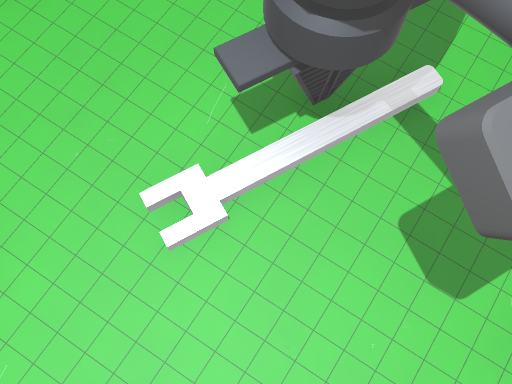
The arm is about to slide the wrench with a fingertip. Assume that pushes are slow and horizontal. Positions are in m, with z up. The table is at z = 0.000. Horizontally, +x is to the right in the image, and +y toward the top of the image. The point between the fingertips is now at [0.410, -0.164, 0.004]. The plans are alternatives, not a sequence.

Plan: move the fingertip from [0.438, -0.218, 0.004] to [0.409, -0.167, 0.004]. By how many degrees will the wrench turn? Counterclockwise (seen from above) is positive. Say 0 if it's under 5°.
25

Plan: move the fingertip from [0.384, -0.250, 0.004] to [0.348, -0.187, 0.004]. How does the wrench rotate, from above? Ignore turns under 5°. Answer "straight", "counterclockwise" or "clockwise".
clockwise

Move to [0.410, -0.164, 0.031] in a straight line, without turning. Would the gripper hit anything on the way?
No.

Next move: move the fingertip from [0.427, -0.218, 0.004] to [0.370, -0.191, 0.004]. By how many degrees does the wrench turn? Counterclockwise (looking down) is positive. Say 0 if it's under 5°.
0

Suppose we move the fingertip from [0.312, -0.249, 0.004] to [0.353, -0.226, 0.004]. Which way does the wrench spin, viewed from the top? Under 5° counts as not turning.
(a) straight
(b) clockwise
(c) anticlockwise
a
